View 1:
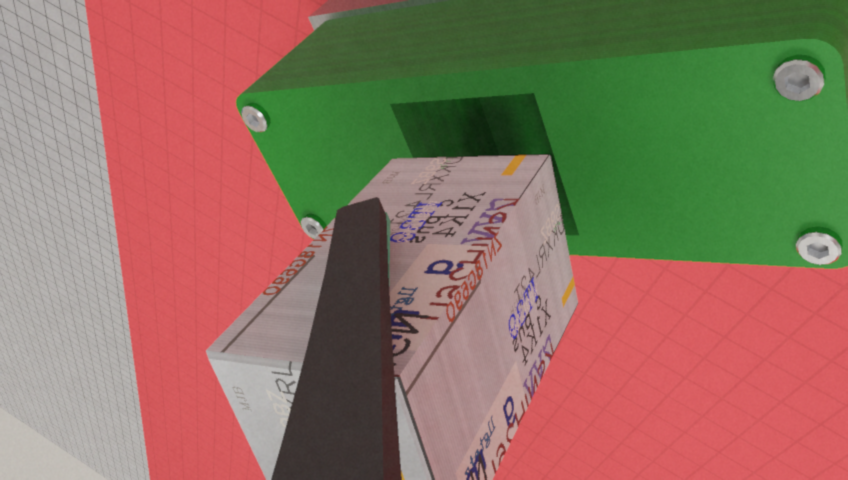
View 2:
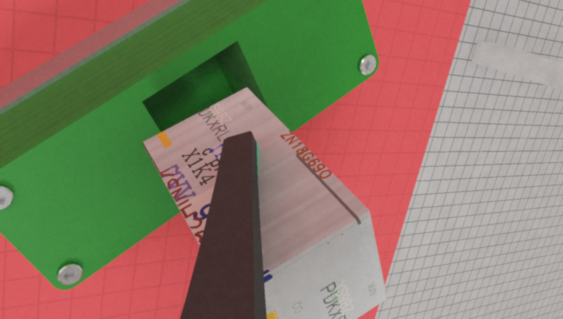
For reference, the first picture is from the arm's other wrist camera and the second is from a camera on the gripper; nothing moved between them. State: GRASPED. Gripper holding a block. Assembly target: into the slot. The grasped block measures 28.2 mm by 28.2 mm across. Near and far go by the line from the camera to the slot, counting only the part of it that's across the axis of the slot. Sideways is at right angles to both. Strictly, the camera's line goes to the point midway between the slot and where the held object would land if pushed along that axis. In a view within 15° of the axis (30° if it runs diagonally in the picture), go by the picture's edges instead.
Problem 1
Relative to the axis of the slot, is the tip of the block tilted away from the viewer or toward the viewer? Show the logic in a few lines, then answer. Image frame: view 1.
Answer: If it were straight, the block would be seen about 49° from end-on
It's seen about 40° from end-on
Its rear end leans 49 - 40 = 9° toward the viewer, so its tip points away from the viewer
So: Away
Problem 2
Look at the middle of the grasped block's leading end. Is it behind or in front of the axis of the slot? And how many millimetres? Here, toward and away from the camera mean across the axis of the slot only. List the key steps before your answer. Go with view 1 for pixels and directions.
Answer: View 1: tip at [486, 229], slot at [484, 169]
View 2: tip at [213, 155], slot at [214, 115]
Let g be the gap along the axis, d the offset away from view 1's camera, and s the offset to the right in view 1
s ≈ 6.6 mm
In view 1 it looks 7.8 mm out along the axis: 0.72 g + 0.7 d - 0.02 s = 7.8
In view 2 it looks 8.3 mm across the axis (down is positive): -0.92 d + 0.39 s = 8.3
Solving: g = 17.1 mm, d = -6.2 mm
So: In front, 6.2 mm
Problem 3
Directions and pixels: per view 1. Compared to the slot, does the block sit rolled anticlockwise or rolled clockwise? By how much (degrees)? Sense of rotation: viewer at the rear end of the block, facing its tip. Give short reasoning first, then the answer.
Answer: Across its tip, its midline runs from [418, 227] to [562, 230]
Matched to the slot, that would run from [419, 231] to [561, 226]
So it's rolled about 3° clockwise
So: Clockwise, 3°
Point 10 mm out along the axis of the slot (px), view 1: [460, 201]
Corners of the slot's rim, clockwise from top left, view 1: [389, 103], [534, 93], [579, 235], [444, 230]
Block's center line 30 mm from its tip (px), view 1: [409, 339]
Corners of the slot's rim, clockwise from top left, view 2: [141, 101], [237, 40], [276, 126], [194, 185]
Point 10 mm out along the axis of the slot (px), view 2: [230, 127]
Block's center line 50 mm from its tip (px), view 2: [312, 289]
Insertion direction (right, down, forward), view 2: [-0.51, -0.38, 0.77]
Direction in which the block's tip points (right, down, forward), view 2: [-0.47, -0.52, 0.72]
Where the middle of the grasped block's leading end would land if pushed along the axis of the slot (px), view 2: [188, 132]
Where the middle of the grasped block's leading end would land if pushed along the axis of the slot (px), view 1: [526, 170]
